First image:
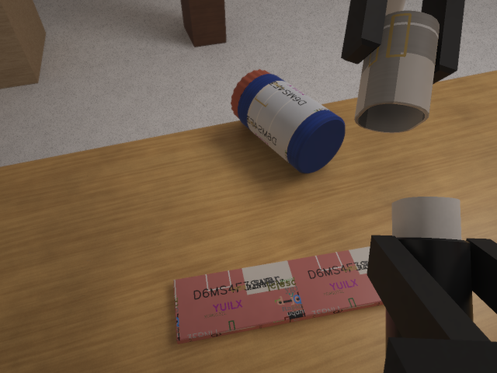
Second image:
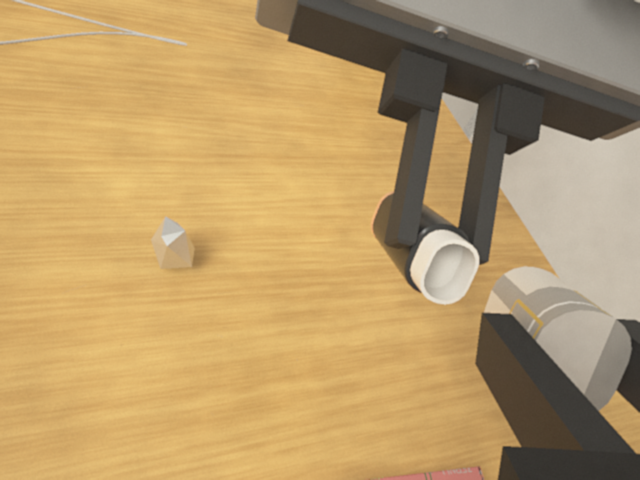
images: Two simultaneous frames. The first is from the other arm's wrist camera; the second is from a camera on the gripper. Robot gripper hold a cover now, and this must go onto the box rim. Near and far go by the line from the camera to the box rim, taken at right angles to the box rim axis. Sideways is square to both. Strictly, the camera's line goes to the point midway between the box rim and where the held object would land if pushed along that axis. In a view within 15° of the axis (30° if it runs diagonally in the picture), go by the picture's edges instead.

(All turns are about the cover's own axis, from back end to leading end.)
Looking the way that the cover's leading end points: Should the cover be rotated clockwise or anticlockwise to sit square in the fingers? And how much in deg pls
11.0° anticlockwise
